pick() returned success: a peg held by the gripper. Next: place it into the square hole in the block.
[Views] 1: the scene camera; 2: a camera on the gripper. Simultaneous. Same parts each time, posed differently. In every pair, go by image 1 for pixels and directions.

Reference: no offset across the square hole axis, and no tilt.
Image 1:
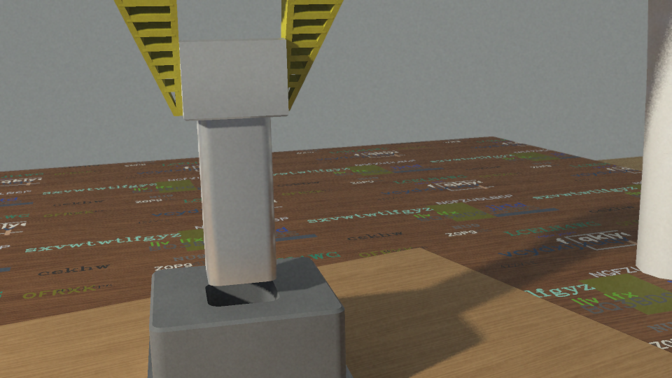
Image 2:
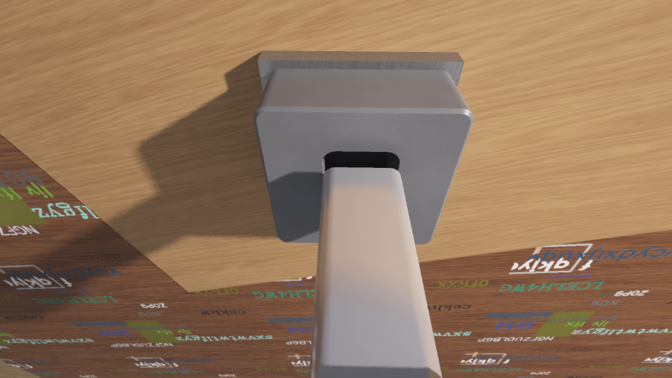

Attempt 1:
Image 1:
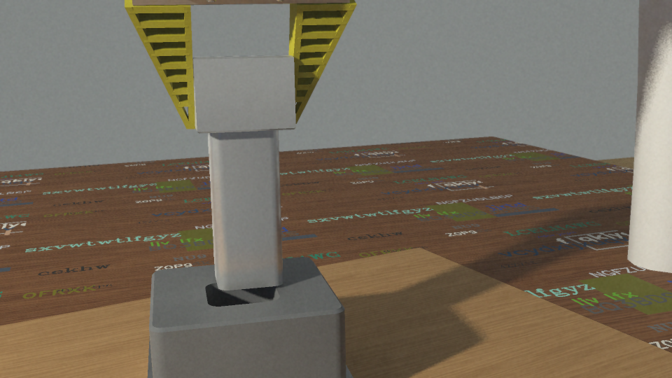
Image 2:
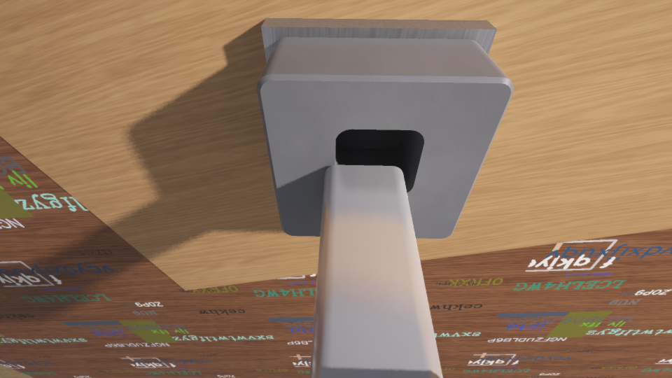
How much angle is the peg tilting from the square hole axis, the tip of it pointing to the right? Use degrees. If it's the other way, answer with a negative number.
0
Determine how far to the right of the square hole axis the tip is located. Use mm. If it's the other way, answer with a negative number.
4.4
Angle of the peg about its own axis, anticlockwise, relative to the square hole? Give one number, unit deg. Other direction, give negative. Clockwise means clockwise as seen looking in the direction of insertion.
0
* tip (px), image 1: [248, 278]
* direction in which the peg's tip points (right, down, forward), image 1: [0.02, 0.98, 0.19]

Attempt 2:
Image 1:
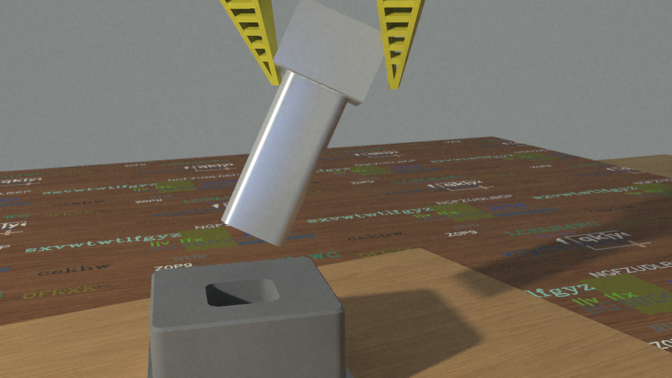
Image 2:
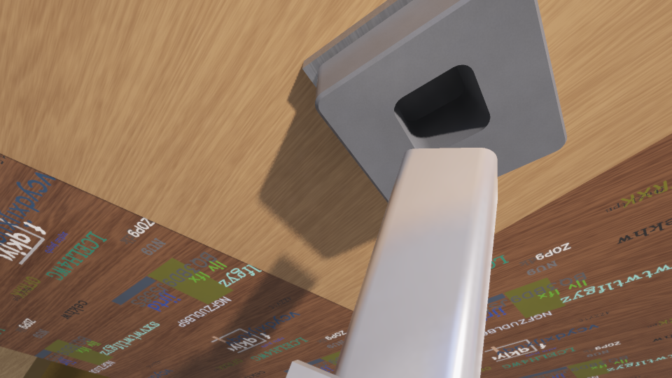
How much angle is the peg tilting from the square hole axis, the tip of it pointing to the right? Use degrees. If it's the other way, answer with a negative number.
-26
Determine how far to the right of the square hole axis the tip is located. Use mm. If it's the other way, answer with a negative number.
9.0
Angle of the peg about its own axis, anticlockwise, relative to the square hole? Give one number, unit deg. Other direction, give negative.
-13
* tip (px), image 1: [254, 230]
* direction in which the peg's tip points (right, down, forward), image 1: [-0.41, 0.91, 0.06]

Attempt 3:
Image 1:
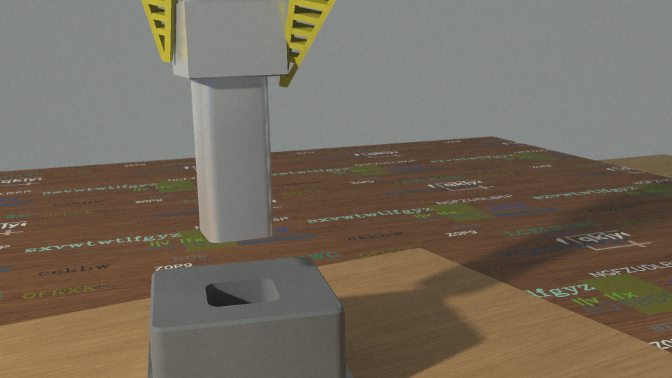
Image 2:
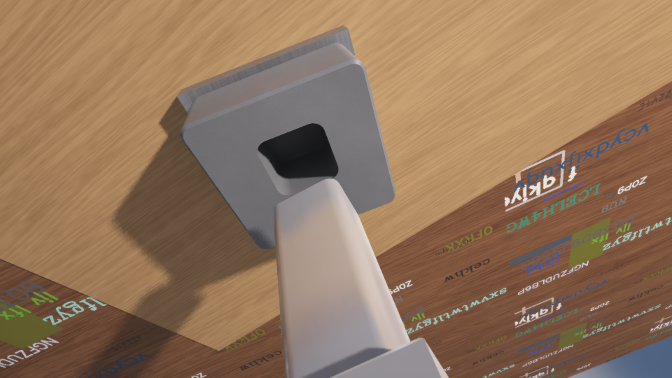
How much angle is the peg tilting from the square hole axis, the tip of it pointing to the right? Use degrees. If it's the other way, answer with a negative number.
0
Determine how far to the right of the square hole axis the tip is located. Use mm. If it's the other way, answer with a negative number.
-1.2
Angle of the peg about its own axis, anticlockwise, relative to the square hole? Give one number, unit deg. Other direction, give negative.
8
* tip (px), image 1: [236, 231]
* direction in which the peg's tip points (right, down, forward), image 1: [0.02, 0.98, 0.21]
